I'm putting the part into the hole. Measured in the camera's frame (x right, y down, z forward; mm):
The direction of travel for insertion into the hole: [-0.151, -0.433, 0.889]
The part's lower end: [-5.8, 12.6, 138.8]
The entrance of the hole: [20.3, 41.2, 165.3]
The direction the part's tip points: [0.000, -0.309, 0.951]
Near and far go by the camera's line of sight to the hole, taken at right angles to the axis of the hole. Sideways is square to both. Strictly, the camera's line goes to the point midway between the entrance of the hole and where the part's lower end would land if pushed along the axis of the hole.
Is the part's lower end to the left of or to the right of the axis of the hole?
Left
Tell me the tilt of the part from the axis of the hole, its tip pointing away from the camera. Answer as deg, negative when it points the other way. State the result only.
+10
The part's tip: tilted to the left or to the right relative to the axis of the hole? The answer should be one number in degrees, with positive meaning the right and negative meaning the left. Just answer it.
+6
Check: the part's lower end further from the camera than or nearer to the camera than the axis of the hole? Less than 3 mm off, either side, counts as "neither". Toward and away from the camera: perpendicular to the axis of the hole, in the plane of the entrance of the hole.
Nearer
